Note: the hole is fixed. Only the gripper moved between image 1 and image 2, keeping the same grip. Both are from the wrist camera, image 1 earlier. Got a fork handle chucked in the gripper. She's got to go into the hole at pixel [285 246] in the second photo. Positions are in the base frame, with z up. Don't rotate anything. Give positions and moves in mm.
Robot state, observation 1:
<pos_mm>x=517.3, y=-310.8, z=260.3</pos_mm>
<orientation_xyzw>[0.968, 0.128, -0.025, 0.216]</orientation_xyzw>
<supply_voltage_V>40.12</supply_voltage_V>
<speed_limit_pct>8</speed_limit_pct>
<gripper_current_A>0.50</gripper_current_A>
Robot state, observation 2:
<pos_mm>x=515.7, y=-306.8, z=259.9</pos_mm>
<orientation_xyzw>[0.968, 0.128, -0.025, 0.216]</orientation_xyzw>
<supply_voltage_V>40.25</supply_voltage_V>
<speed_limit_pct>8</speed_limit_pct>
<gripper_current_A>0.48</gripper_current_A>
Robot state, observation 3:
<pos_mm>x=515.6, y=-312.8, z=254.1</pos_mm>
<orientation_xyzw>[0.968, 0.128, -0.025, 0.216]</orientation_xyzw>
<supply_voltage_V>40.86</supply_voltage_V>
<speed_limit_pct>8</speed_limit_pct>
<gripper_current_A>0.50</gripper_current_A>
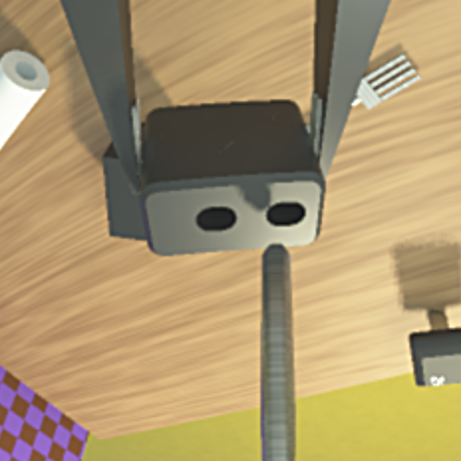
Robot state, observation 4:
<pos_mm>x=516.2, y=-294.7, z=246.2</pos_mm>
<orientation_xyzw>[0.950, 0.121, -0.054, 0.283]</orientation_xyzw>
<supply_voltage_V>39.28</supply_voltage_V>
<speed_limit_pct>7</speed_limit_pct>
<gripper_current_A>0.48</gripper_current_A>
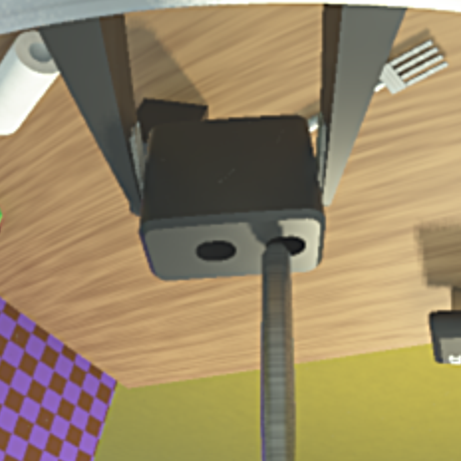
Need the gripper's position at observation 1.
x=517.3, y=-310.8, z=260.3
